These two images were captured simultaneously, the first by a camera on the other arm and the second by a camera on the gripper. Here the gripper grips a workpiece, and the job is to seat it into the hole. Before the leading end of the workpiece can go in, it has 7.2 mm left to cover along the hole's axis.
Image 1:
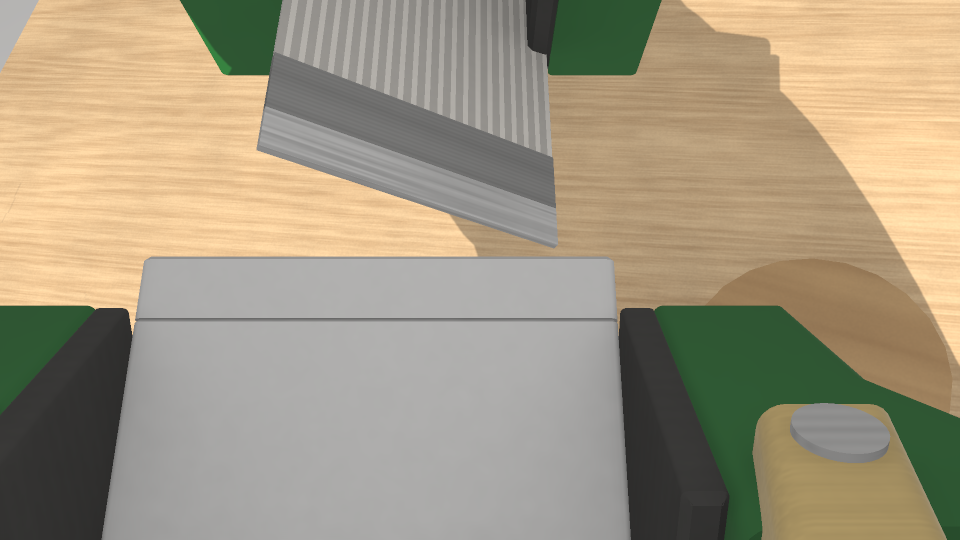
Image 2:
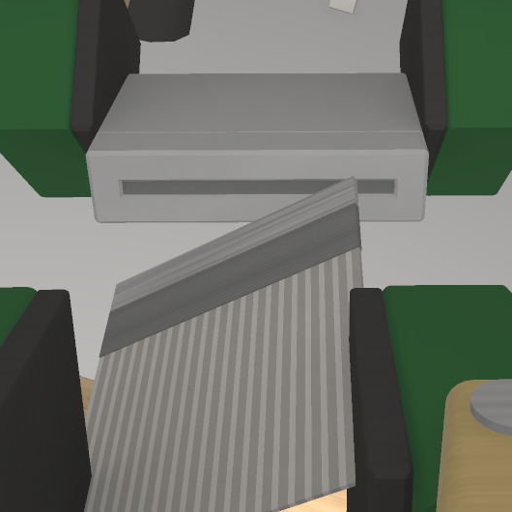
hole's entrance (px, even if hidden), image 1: [384, 275]
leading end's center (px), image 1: [417, 200]
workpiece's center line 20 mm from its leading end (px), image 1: [425, 31]
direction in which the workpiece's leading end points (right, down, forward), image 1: [0.00, 0.84, -0.54]
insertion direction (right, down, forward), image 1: [0.00, 0.92, -0.38]
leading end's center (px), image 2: [230, 234]
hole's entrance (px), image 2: [258, 188]
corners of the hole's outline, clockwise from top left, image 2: [121, 182], [395, 181], [394, 195], [122, 196]
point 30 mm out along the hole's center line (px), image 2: [238, 367]
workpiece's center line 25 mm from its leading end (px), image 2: [209, 445]
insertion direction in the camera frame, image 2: [-0.01, -0.50, 0.86]
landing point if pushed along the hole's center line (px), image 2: [236, 201]
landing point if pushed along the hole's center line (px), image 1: [415, 282]

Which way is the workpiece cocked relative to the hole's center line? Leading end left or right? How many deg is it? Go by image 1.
left, 1.0°

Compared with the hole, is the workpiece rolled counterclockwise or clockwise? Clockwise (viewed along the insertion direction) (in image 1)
counterclockwise

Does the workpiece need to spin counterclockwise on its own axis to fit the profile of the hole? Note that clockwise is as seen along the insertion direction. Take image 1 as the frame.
no

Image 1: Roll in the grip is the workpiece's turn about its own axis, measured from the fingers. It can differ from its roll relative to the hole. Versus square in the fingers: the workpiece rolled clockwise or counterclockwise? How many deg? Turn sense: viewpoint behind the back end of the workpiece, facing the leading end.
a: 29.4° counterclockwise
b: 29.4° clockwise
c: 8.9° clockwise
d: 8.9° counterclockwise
a

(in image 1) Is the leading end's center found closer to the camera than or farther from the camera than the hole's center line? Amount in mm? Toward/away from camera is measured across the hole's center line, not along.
farther, 1 mm

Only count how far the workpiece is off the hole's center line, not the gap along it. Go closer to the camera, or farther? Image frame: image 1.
Closer.

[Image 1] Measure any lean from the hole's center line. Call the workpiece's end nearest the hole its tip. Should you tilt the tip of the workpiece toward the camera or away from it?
away
